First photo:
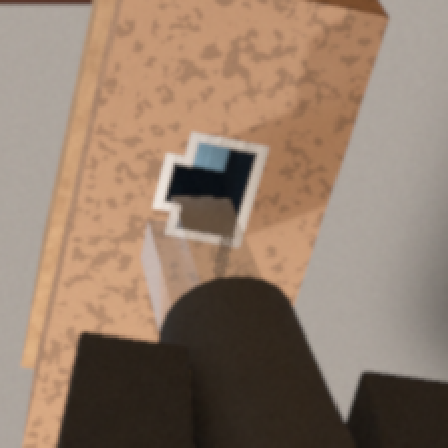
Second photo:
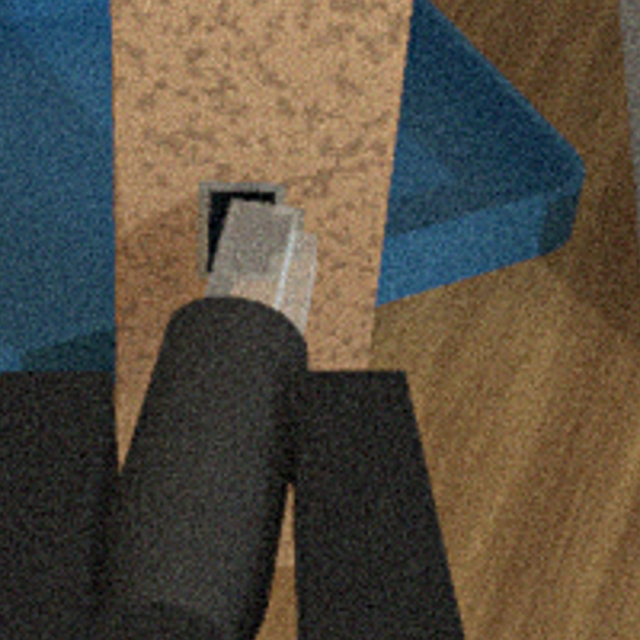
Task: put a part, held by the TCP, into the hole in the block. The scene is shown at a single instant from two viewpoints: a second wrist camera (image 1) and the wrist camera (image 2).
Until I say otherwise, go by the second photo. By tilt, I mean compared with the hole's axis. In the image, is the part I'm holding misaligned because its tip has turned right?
Yes

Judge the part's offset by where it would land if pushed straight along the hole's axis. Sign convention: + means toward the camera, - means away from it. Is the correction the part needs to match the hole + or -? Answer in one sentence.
The correction is -.

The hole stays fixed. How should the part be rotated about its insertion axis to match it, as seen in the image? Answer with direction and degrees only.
clockwise 3 degrees

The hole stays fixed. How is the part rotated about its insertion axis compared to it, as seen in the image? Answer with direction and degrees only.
counterclockwise 3 degrees

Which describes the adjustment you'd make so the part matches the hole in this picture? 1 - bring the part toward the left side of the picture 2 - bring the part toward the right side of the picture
1

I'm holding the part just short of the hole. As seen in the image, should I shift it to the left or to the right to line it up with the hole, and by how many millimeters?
To the left, 2.6 mm
